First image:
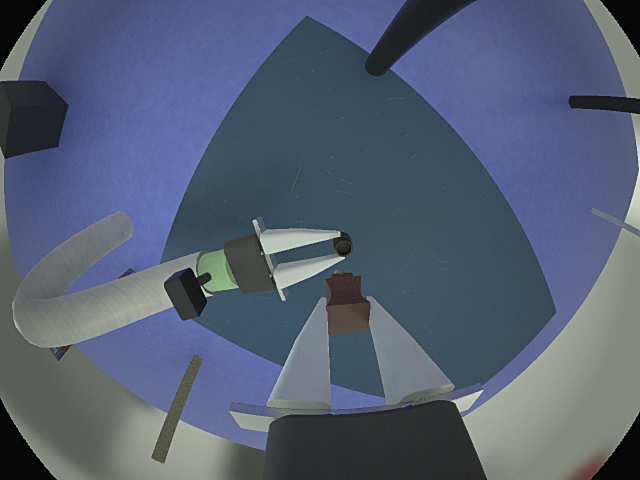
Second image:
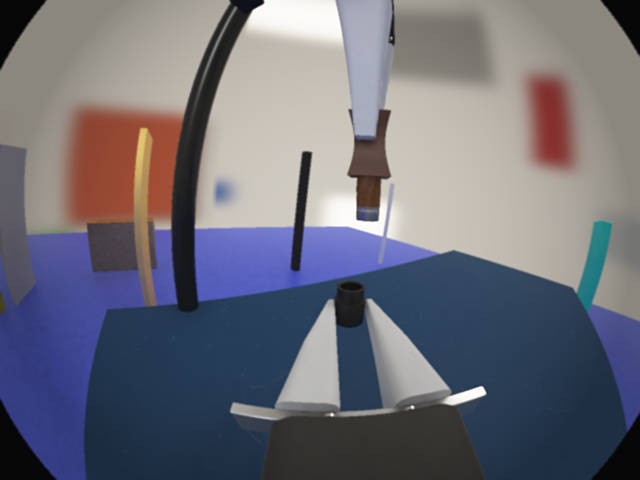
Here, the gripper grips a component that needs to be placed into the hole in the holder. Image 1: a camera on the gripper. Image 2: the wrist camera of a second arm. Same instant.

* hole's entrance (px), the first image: (344, 248)
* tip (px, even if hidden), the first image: (341, 275)
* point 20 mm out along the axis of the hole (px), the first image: (345, 254)
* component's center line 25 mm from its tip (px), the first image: (343, 287)
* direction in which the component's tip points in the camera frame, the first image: [-0.01, -0.28, 0.96]
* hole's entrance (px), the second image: (351, 285)
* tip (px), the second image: (367, 220)
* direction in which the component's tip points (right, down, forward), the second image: [-0.02, 0.98, 0.20]
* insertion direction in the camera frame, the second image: [-0.02, 0.98, 0.20]
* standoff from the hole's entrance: 52 mm
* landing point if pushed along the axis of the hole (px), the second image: (362, 291)
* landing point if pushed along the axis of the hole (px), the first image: (337, 256)
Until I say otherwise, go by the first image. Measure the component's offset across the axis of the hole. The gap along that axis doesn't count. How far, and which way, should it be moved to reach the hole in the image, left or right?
10 mm right
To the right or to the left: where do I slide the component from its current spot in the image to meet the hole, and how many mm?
To the right, 10 mm
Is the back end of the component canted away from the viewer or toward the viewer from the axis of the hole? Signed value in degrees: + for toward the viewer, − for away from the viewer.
0.0
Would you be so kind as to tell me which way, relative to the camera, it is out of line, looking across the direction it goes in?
Away from the camera
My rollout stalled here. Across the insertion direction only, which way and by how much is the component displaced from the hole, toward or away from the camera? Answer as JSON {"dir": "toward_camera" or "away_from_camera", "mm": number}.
{"dir": "away_from_camera", "mm": 8}
